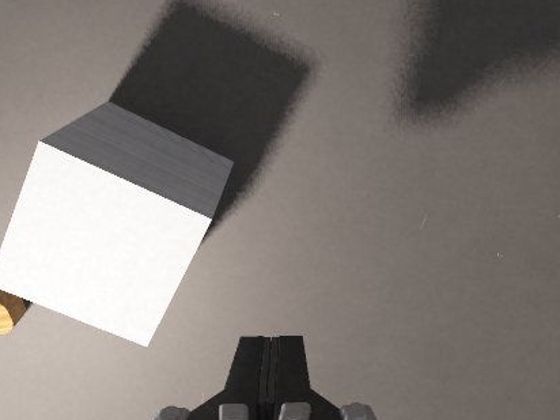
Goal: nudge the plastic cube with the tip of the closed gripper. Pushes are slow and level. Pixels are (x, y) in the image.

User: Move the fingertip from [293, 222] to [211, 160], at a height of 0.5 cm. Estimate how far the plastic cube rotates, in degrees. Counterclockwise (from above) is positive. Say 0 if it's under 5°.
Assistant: 38
